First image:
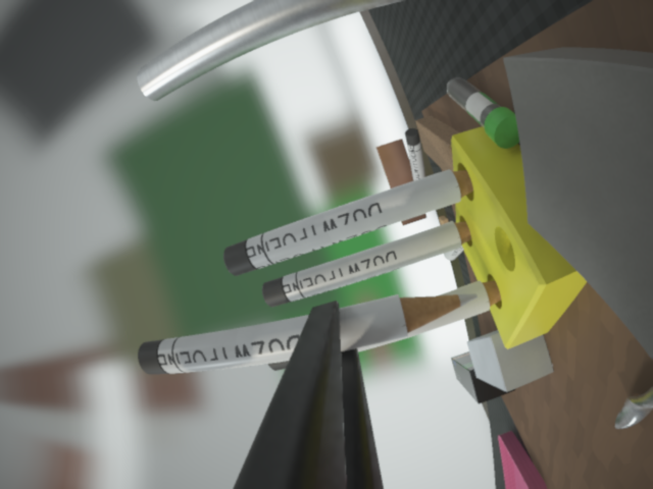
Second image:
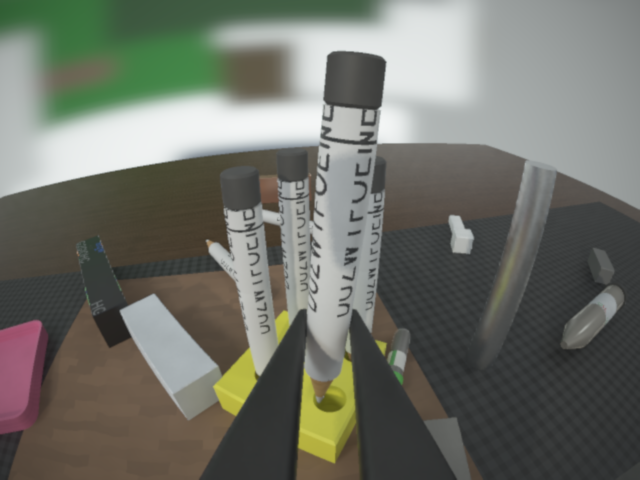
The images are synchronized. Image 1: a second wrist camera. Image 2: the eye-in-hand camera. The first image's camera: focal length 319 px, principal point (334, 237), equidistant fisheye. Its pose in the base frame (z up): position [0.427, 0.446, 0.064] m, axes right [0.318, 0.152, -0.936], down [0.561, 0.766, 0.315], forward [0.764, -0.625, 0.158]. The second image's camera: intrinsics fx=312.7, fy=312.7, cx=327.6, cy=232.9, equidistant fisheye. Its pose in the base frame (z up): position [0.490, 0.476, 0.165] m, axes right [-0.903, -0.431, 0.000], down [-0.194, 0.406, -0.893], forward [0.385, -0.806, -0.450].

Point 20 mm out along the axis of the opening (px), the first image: (455, 267)
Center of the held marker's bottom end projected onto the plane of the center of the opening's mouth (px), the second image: (319, 418)
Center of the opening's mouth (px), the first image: (504, 249)
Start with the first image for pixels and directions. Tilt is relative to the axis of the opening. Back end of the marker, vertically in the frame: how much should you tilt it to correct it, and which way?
4°, down
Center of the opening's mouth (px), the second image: (329, 398)
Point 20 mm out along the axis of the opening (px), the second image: (329, 376)
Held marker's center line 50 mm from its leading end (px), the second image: (328, 322)
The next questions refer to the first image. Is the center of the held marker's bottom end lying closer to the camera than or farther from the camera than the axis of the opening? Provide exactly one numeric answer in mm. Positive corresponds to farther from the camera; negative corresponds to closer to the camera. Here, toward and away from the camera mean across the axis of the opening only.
-6.4
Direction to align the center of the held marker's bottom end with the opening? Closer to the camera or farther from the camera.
Farther
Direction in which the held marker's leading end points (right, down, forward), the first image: [0.96, -0.25, -0.12]
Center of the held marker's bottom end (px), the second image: (318, 401)
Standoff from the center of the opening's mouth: 17.1 mm
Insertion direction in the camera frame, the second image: [0.00, 0.89, 0.45]
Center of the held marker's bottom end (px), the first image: (476, 295)
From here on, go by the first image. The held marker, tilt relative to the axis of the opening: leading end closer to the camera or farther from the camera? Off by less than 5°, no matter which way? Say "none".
none
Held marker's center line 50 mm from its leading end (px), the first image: (331, 331)
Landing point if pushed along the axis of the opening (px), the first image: (520, 278)
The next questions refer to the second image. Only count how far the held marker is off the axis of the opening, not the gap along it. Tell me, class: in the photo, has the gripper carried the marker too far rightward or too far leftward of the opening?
It has carried it too far leftward.
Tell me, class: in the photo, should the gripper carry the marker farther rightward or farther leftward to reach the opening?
It should carry it farther rightward.
